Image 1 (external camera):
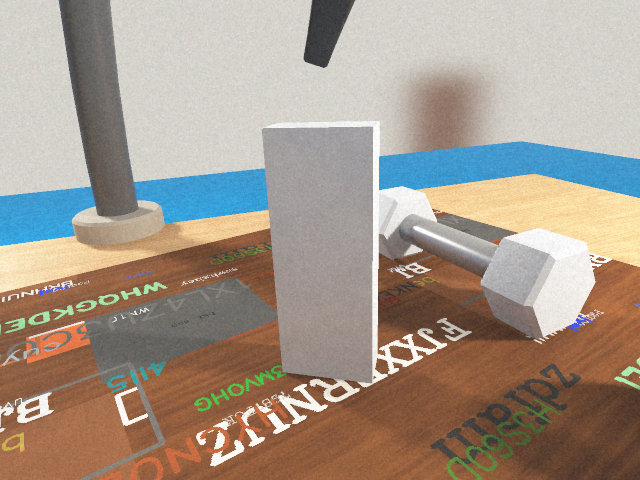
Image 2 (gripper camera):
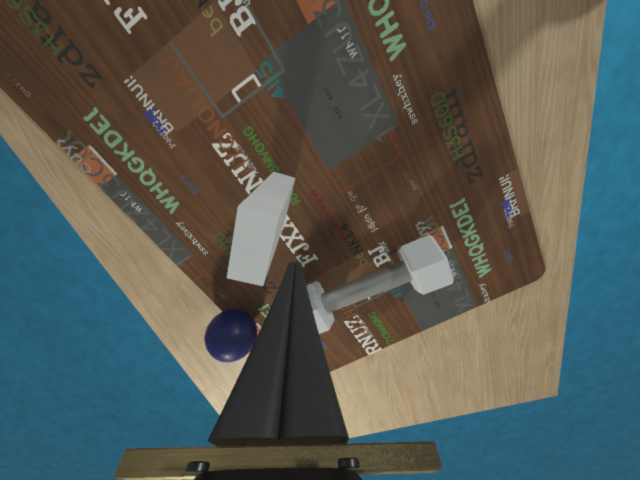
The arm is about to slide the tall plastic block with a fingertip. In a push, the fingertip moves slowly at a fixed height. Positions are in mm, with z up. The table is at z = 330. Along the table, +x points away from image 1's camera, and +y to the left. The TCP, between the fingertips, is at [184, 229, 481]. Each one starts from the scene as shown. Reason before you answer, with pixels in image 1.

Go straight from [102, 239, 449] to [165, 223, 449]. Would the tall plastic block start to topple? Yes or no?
Center of mass: [326, 257]
Path: [287, 164] to [329, 137]
The push is 119 mm up, and the edge of the base is 11 mm past the center of mass.
Tipping takes table friction over about 0.1, and most tables have more.
Answer: Yes

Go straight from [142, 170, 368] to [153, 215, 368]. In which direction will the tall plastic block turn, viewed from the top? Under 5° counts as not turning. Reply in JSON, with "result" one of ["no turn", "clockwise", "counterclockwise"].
Center of mass: [326, 257]
Path: [446, 312] to [352, 304]
The line of the push goes through the center of mass.
That leaves almost no lever to turn it.
Answer: {"result": "no turn"}

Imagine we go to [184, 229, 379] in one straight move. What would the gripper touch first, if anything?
Path of the gripper's tip: [314, 64] to [322, 261]
Height above the table: 151 mm to 49 mm
After 89 mm, the body of the gripper hits the tall plastic block at [379, 122].
Answer: The tall plastic block
